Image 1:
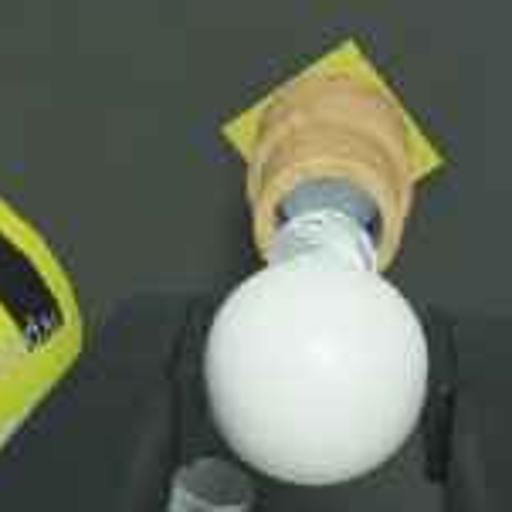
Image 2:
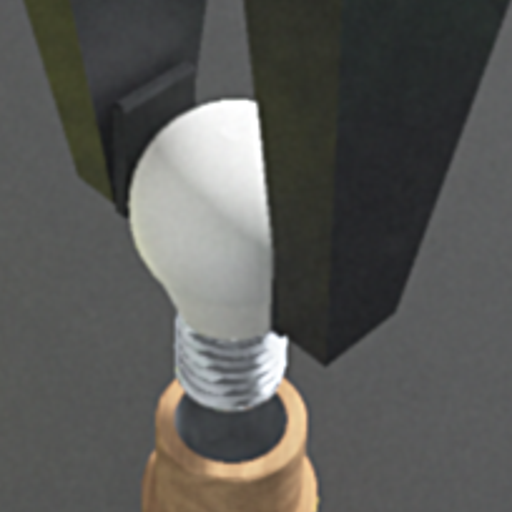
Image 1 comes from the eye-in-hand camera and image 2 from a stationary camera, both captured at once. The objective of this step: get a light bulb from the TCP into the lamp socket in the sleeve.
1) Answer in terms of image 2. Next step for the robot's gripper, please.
It's lined up and straight, so push it straight in.

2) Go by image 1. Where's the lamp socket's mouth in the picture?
[327, 228]

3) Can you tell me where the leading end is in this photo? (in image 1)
[322, 257]

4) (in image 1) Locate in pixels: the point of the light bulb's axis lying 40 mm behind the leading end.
[312, 420]

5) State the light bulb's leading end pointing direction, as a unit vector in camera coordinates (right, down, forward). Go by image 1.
[0.01, -0.44, 0.90]

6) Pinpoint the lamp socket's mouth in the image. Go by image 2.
[231, 417]

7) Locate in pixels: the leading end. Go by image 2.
[229, 371]

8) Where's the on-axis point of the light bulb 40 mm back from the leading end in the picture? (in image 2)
[237, 140]

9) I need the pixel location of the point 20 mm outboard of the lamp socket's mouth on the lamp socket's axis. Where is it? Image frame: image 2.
[234, 314]

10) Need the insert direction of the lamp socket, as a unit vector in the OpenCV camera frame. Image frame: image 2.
[-0.01, 0.76, 0.65]

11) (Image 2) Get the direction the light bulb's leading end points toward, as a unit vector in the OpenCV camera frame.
[-0.02, 0.76, 0.65]

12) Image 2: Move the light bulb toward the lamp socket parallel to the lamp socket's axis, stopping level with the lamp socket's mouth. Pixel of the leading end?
[228, 416]

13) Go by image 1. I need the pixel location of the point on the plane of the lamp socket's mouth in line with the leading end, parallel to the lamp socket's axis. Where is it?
[324, 229]
